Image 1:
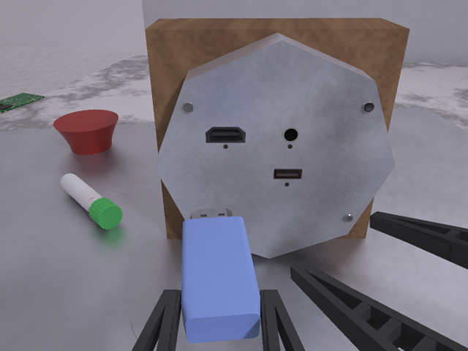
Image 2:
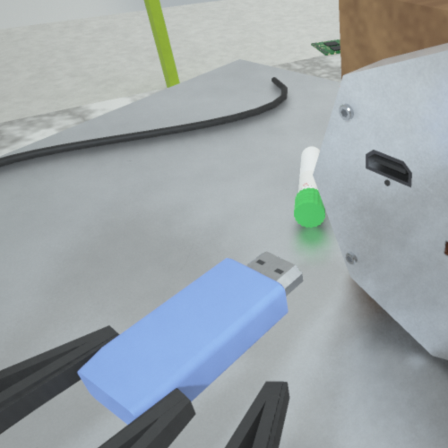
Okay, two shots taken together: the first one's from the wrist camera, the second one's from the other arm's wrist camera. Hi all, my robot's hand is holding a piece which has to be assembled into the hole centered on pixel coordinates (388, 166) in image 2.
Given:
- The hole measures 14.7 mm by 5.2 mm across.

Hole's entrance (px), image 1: [225, 134]
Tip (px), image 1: [212, 213]
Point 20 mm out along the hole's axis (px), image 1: [224, 155]
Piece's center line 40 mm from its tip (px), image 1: [220, 300]
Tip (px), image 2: [282, 264]
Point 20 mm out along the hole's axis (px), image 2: [341, 196]
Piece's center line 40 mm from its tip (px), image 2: [149, 372]
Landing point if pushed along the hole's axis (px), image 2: [376, 199]
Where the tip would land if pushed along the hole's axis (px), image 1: [215, 162]

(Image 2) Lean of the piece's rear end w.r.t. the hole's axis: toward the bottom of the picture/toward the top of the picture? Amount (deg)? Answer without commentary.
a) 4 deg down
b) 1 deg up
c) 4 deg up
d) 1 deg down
a

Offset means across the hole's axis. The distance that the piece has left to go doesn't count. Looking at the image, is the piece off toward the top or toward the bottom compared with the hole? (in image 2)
It's off toward the bottom of the image.

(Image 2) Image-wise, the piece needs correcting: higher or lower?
Higher

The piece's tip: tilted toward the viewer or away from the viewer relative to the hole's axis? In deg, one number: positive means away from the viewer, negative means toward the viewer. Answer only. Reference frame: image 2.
4

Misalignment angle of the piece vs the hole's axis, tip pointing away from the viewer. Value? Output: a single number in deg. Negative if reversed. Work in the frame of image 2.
4

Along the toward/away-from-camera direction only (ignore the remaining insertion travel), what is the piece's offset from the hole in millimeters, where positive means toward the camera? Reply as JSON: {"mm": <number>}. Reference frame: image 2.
{"mm": -12.6}

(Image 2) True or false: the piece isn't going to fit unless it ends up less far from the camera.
True
